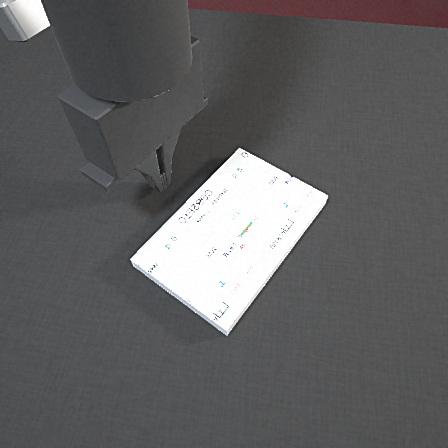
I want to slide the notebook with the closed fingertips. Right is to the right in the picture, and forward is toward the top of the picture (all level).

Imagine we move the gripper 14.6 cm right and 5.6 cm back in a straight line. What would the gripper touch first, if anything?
The notebook
